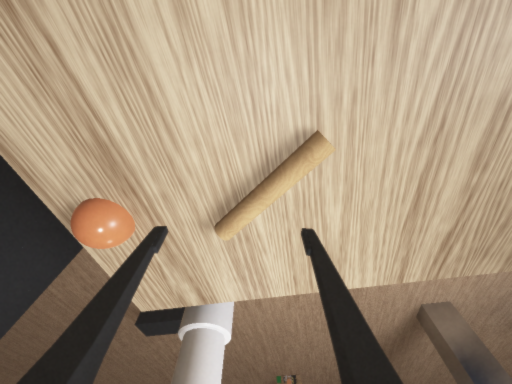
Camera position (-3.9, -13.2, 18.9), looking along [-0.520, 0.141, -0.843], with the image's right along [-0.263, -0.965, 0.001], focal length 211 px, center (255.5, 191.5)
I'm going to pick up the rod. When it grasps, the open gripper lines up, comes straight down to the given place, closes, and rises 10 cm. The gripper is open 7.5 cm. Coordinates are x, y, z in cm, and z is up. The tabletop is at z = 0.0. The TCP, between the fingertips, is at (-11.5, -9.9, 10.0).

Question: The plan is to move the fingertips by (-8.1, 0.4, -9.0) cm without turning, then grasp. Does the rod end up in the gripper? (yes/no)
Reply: no
